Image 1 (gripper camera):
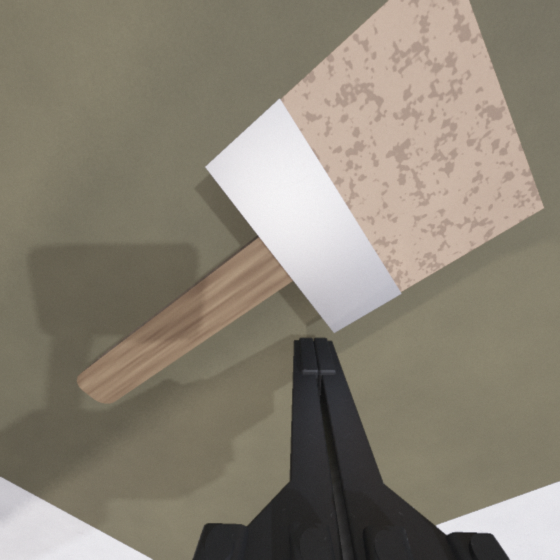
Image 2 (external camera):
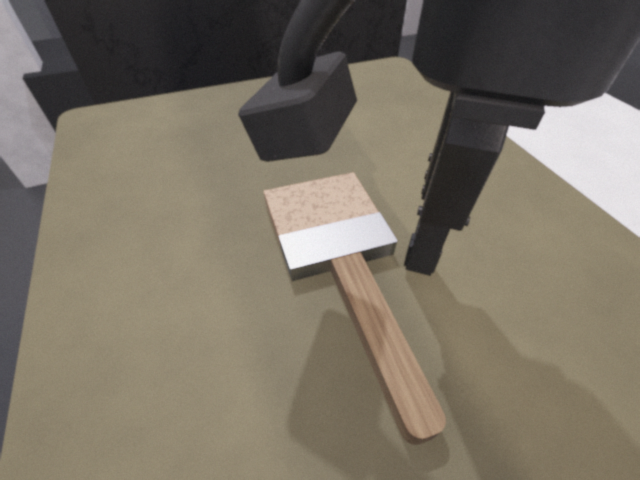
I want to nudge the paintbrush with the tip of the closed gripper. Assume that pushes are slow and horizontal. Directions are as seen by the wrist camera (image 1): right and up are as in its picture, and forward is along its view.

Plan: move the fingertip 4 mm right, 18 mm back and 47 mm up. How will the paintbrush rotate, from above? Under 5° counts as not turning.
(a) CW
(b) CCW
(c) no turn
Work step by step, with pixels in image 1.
The push goes from [312, 355] to [330, 231].
In image 1, it goes mostly up.
The center of mass is at [296, 241].
The push's line passes right of the center of mass.
Pushing up, right of the center of mass, turns it counterclockwise.
Answer: b
